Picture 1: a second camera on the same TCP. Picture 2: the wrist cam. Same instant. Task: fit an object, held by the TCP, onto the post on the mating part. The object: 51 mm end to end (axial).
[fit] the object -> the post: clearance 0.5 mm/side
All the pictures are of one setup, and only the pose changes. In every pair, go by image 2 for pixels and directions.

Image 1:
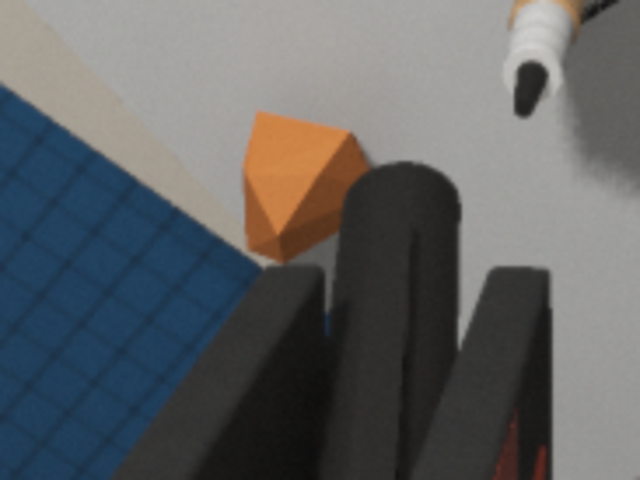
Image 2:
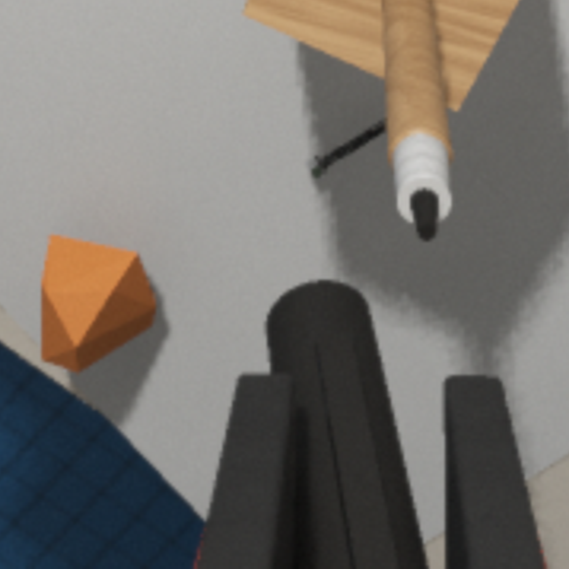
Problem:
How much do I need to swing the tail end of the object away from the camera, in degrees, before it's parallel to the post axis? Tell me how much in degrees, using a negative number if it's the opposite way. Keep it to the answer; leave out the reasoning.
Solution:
-8

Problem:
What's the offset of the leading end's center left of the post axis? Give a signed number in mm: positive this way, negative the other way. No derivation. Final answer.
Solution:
+12.7

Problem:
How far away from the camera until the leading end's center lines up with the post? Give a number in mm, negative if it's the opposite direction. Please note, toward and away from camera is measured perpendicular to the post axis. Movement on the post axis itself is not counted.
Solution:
-8.9

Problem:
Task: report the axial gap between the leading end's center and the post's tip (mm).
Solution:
3.9 mm

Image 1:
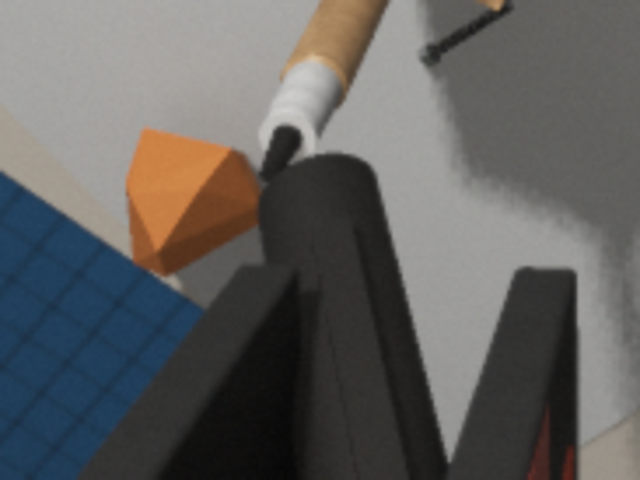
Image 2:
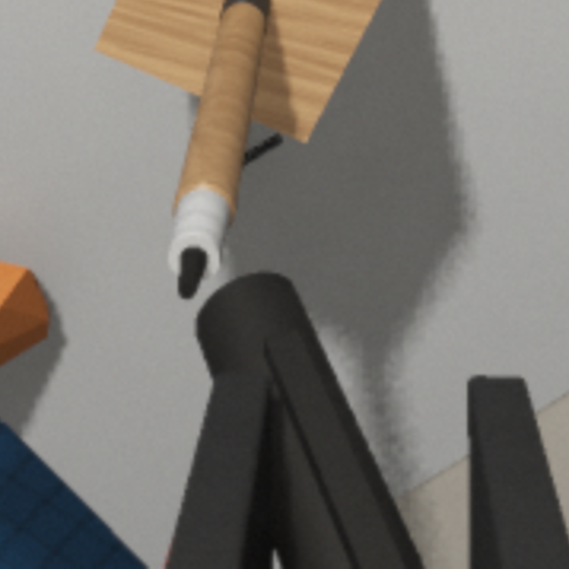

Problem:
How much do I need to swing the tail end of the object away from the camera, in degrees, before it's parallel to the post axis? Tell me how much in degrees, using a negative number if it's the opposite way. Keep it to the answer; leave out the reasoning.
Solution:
-10

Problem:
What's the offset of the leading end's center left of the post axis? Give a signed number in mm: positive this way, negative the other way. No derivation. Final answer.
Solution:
-7.1

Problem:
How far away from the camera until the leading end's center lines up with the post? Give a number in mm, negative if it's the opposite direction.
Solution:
+4.7

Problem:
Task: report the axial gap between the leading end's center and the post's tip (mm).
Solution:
8.0 mm

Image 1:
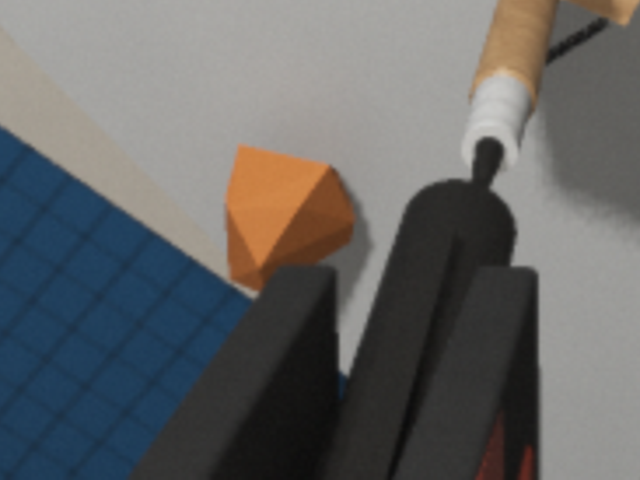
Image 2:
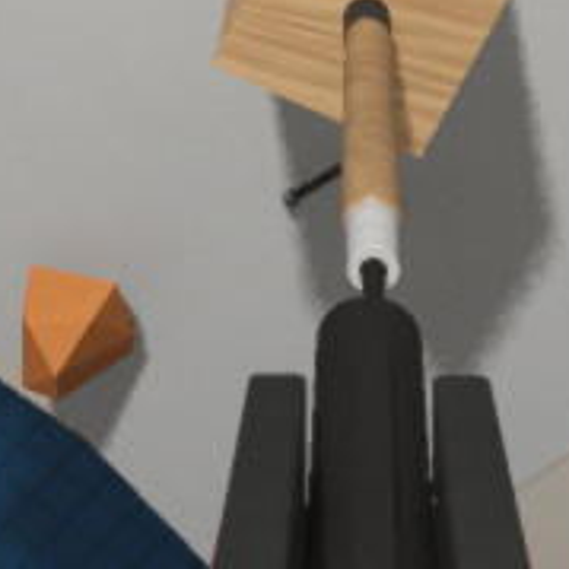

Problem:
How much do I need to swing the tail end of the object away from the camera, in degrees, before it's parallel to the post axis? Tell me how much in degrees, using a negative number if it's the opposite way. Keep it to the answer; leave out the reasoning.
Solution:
-1

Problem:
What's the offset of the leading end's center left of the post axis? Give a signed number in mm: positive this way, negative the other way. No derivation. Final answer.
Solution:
+0.7

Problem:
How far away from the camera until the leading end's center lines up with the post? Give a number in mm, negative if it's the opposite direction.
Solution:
+1.1

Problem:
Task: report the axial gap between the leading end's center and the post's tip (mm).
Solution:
8.5 mm

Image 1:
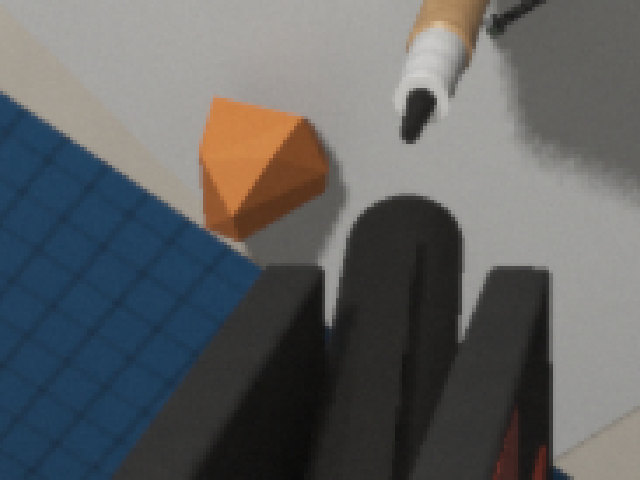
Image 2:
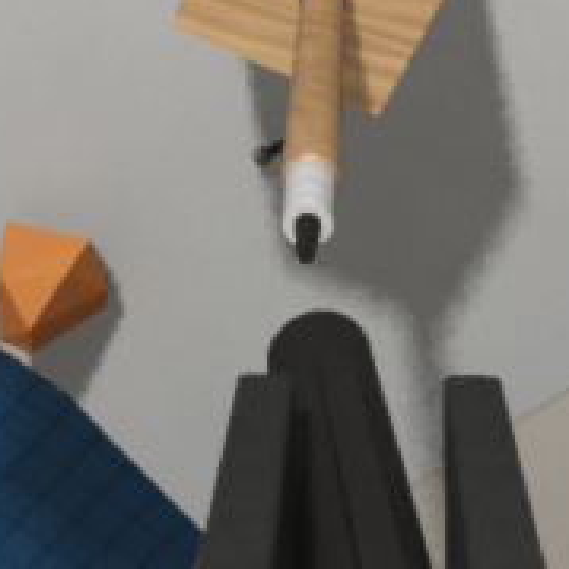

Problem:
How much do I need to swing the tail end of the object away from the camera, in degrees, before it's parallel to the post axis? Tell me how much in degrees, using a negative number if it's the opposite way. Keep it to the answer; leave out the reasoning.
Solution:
+6

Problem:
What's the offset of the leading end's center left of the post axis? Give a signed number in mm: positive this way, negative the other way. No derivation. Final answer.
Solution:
-2.3

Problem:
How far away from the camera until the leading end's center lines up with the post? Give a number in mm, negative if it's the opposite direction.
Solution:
-4.4

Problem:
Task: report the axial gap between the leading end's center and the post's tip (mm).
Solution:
12.7 mm

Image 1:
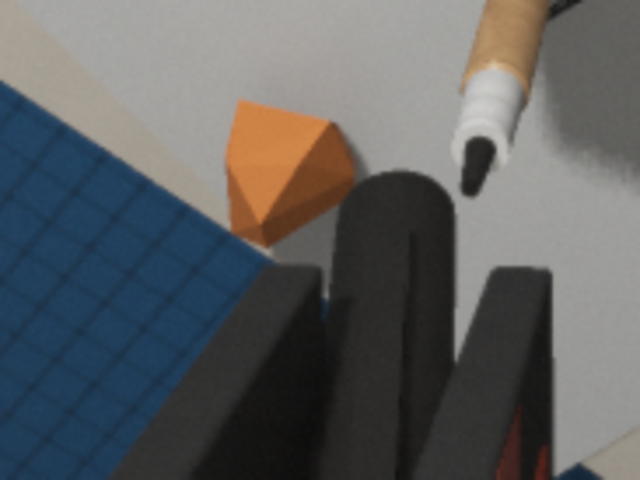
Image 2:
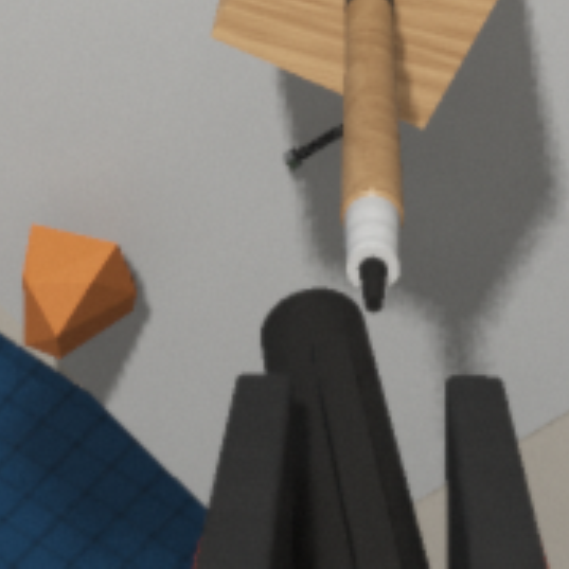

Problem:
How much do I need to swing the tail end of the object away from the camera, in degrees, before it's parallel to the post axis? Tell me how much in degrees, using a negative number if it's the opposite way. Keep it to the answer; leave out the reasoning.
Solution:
-1

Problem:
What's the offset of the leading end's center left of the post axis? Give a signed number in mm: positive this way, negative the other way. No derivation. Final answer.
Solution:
+7.1

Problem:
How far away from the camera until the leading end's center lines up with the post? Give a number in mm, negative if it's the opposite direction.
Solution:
-0.4

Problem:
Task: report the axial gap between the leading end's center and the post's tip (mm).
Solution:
4.1 mm
